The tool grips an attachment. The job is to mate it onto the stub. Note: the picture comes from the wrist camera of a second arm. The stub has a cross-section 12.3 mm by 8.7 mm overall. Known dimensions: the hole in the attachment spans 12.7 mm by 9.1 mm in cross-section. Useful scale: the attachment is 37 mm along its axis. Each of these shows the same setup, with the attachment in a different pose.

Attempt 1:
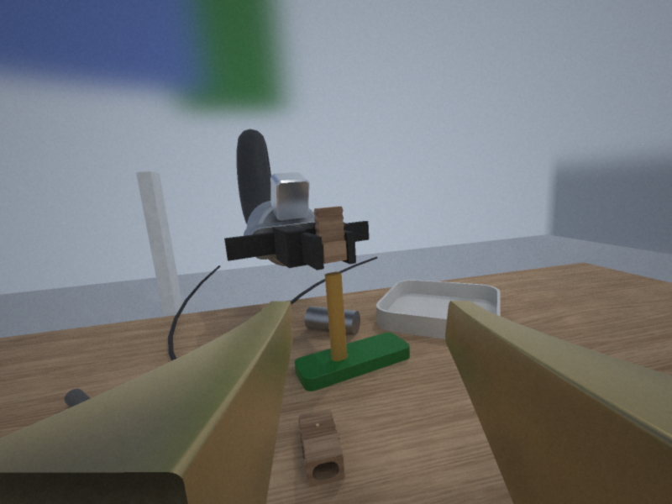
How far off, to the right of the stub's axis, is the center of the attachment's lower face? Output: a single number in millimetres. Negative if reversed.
0.0
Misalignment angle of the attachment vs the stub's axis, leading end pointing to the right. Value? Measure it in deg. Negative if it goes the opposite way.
0.0
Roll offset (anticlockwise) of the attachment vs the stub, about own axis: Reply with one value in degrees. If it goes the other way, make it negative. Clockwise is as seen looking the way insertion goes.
0.0
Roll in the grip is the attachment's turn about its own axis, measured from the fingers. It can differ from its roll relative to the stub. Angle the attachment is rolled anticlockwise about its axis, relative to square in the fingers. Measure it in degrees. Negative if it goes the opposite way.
0.0
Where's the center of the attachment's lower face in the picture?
[332, 260]
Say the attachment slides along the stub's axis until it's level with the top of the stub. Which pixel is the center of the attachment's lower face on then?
[333, 273]
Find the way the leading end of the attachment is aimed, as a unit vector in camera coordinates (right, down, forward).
[0.07, 0.98, 0.20]

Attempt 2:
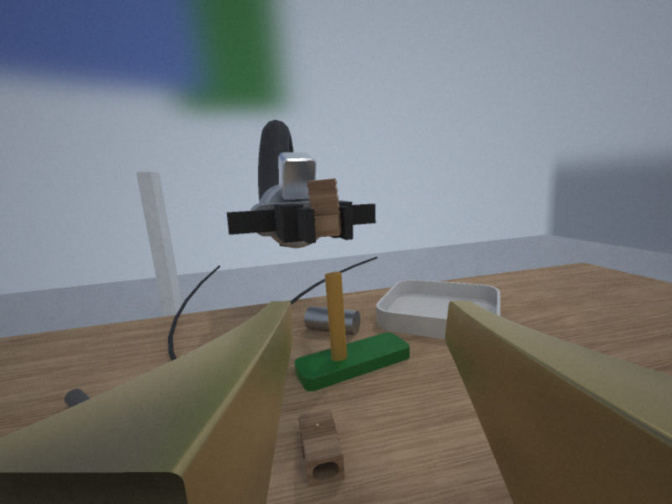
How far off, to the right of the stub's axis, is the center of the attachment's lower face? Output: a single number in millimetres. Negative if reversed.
-1.4
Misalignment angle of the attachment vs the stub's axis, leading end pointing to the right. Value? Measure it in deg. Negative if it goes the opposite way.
2.3
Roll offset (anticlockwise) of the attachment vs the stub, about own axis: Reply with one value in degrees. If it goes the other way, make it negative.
-32.7
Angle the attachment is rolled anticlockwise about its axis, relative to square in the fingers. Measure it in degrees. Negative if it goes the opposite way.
-26.5
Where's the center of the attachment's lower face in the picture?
[328, 234]
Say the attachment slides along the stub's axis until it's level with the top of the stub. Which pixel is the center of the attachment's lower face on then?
[331, 274]
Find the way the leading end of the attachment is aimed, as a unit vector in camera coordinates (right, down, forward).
[0.11, 0.95, 0.29]

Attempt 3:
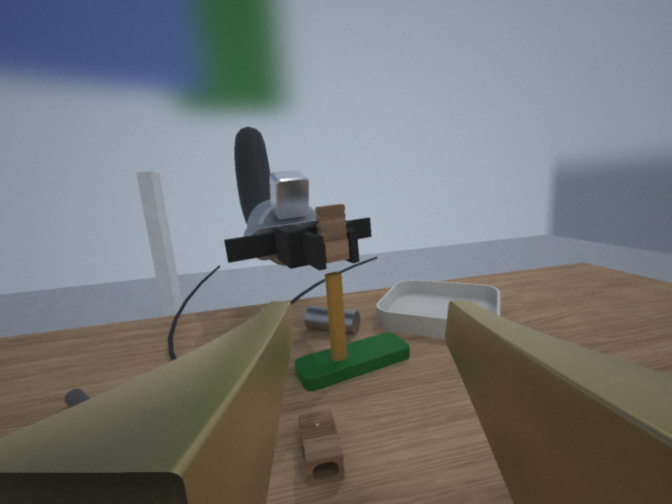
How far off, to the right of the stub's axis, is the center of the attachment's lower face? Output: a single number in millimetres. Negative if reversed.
1.6
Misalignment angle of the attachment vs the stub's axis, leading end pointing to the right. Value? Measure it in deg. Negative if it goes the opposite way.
0.7
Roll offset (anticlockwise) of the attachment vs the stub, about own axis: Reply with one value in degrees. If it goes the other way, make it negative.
0.0
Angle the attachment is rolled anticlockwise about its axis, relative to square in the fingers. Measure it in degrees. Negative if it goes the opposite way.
0.0
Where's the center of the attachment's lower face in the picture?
[334, 259]
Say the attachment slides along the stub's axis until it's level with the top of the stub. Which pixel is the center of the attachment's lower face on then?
[335, 275]
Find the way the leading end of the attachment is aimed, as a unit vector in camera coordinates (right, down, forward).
[0.08, 0.97, 0.24]

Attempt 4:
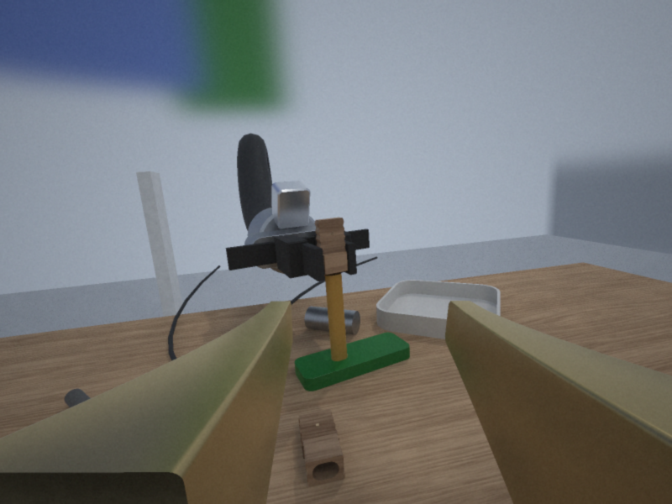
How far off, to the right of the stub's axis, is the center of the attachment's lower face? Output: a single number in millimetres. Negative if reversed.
0.0
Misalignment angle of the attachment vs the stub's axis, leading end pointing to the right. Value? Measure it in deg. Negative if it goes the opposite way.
-0.1
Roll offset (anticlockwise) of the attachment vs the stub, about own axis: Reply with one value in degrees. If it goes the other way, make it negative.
0.0
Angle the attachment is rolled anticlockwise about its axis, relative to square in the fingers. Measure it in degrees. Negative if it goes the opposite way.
0.0
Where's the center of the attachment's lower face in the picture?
[332, 270]
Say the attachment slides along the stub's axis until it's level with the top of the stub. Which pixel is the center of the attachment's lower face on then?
[333, 273]
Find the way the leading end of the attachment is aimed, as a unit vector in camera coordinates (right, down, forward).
[0.07, 0.98, 0.20]

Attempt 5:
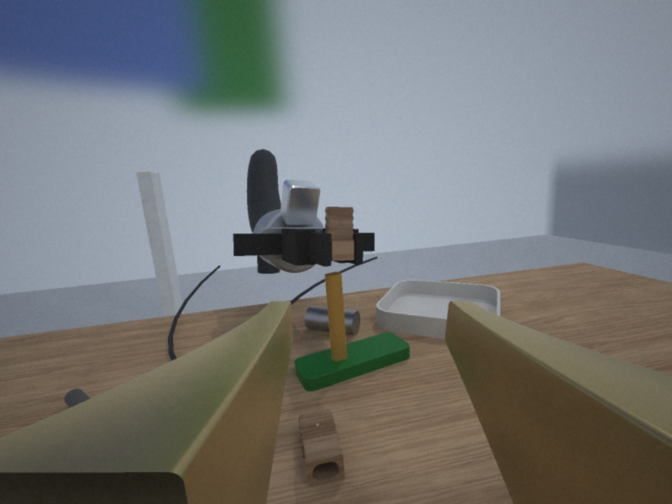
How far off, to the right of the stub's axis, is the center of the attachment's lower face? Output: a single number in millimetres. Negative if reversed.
5.0
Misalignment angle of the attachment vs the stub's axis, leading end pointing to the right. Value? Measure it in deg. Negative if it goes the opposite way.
-4.3
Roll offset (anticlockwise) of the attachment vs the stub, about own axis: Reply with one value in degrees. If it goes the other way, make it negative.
0.0
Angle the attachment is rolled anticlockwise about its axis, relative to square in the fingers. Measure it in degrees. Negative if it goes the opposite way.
0.0
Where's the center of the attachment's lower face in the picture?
[339, 259]
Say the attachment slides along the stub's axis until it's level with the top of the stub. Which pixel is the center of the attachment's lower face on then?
[340, 272]
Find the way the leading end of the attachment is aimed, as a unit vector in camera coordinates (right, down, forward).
[0.00, 1.00, 0.09]

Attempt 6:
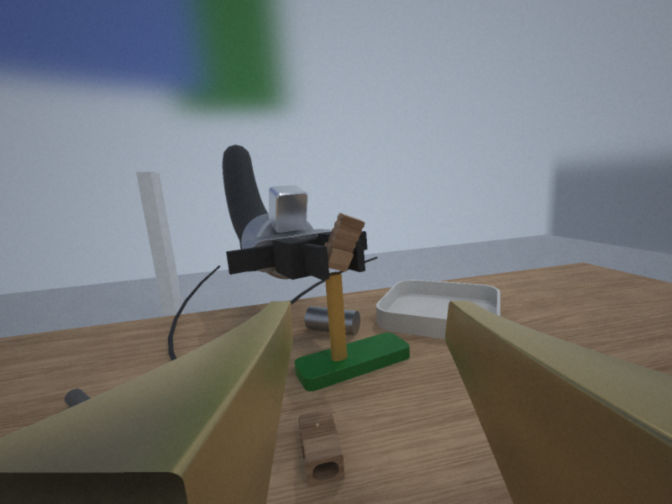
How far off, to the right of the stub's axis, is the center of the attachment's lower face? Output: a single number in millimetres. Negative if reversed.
-0.1
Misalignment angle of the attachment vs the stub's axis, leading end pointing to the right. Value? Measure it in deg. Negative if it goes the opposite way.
-26.0
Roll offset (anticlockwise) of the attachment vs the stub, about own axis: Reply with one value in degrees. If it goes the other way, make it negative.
4.4
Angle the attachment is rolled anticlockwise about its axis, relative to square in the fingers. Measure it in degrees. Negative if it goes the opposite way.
-2.9
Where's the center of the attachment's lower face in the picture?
[332, 265]
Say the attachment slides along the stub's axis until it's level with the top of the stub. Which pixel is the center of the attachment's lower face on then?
[333, 273]
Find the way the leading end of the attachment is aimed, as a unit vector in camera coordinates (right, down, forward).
[-0.38, 0.90, 0.22]
